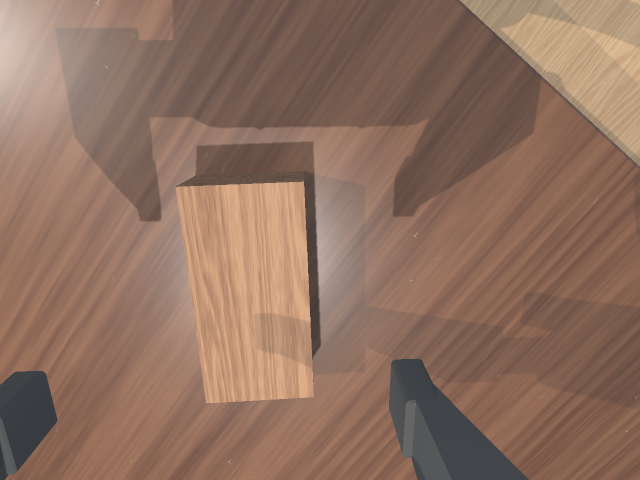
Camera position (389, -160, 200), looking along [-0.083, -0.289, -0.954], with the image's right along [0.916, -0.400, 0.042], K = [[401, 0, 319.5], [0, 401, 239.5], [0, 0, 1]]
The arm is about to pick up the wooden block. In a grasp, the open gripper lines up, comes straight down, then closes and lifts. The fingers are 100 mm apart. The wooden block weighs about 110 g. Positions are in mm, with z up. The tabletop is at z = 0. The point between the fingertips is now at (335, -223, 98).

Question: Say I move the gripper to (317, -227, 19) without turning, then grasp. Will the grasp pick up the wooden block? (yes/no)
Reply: yes

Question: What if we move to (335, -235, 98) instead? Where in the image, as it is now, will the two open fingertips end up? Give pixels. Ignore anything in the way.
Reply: (75, 425) and (402, 413)

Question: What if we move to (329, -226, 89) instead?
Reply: (58, 393) and (369, 382)
